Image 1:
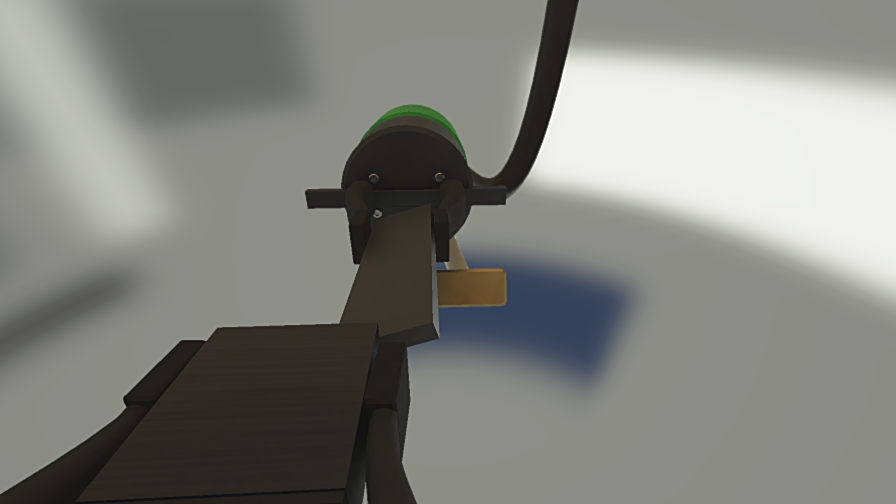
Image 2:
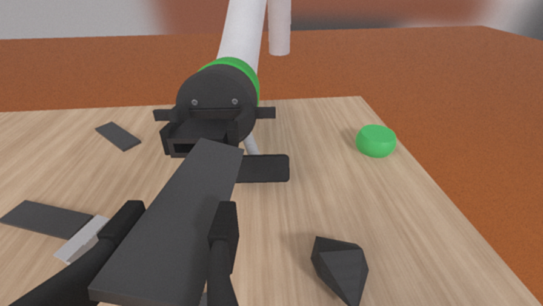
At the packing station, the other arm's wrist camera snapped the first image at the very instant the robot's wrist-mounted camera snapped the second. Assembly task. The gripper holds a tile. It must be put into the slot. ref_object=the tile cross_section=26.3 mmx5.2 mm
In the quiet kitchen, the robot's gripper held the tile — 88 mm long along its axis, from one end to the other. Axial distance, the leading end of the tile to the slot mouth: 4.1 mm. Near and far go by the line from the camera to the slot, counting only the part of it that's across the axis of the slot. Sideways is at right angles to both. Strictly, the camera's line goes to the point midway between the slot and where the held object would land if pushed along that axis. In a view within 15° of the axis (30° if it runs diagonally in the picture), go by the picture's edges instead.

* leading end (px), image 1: (384, 345)
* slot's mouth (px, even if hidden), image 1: (303, 348)
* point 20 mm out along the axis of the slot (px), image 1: (325, 299)
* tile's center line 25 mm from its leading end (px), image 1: (393, 290)
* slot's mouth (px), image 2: (196, 148)
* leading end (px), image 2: (222, 147)
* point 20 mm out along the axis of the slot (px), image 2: (184, 165)
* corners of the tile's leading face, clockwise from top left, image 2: (200, 137), (244, 149), (242, 156), (199, 145)
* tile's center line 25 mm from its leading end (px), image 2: (211, 169)
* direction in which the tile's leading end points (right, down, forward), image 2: [0.03, -0.46, 0.89]
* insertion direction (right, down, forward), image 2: [0.03, -0.46, 0.89]
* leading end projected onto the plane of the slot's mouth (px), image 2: (223, 144)
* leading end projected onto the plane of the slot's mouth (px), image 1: (382, 357)
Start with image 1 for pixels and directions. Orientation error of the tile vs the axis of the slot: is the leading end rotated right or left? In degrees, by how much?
0°
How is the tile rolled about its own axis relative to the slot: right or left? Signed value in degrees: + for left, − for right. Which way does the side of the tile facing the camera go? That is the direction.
17
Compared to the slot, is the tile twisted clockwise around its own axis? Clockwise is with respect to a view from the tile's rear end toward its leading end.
yes
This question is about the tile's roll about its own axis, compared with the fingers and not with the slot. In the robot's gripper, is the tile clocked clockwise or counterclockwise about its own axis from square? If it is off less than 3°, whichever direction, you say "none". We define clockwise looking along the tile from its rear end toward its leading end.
clockwise
